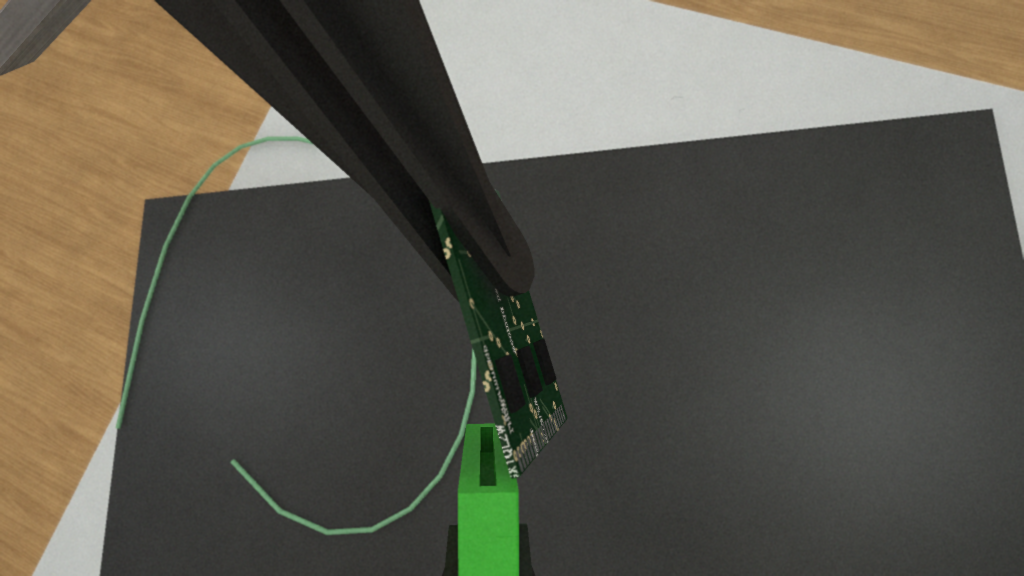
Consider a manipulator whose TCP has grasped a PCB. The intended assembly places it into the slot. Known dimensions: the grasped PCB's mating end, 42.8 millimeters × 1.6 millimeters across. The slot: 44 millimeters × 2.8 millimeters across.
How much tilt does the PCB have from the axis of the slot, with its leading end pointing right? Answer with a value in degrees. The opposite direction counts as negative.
16
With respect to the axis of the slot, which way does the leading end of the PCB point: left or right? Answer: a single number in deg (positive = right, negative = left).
16
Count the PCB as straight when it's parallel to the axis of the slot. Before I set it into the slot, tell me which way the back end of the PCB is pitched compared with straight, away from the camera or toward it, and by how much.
Away from the camera by 3°
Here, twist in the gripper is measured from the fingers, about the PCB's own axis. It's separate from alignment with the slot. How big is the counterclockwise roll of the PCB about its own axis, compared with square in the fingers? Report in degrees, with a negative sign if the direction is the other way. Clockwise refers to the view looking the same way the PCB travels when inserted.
15
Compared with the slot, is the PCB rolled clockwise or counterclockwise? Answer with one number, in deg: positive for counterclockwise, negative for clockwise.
-19
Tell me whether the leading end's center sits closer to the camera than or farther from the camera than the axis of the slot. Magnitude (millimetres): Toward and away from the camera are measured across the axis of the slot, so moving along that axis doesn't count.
0 mm
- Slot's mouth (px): (487, 451)
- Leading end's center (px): (544, 444)
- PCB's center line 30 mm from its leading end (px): (501, 301)
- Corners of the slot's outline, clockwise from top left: (480, 426), (492, 426), (496, 485), (479, 486)
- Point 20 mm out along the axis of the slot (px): (486, 351)
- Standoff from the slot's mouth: 1 mm
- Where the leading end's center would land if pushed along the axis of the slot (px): (544, 450)
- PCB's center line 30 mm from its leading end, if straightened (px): (543, 294)
